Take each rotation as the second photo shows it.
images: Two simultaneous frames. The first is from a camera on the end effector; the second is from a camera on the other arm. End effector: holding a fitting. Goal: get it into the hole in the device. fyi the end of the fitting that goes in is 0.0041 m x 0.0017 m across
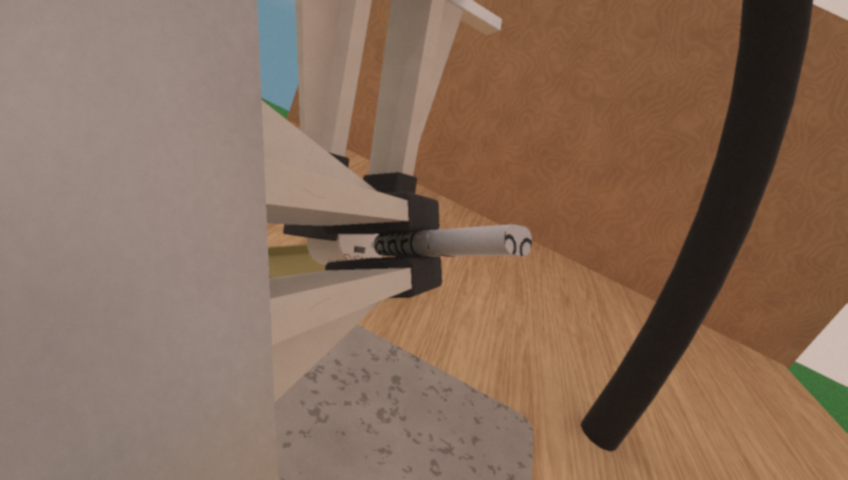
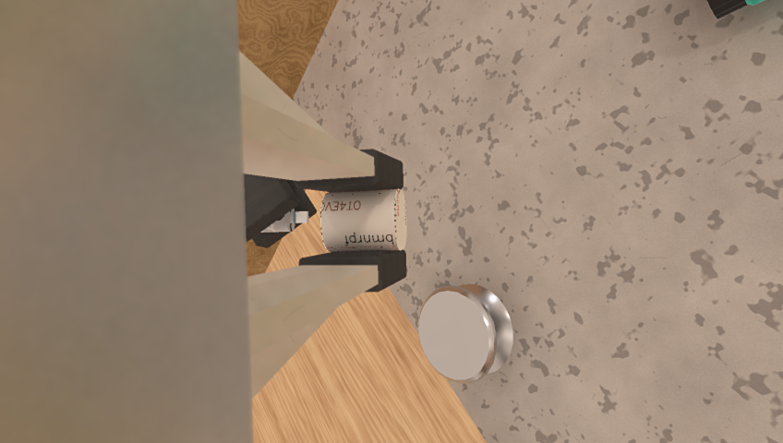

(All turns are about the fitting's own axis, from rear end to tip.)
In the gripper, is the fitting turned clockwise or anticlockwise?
Anticlockwise
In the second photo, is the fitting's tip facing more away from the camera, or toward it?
Toward
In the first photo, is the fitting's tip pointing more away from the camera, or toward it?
Away
